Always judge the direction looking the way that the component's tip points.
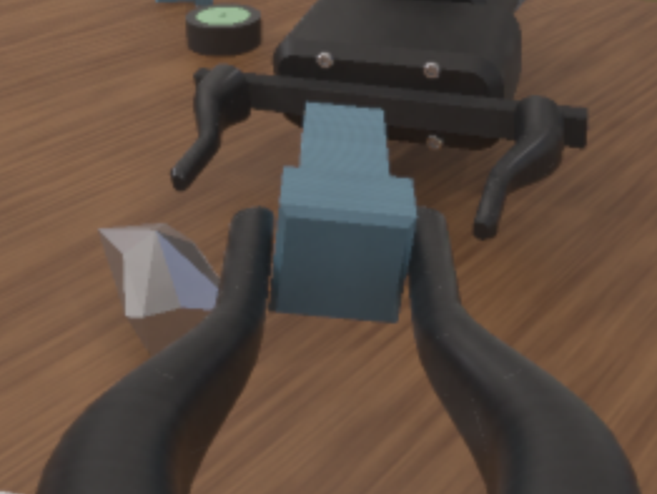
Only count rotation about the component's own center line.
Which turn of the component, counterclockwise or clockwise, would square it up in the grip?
counterclockwise
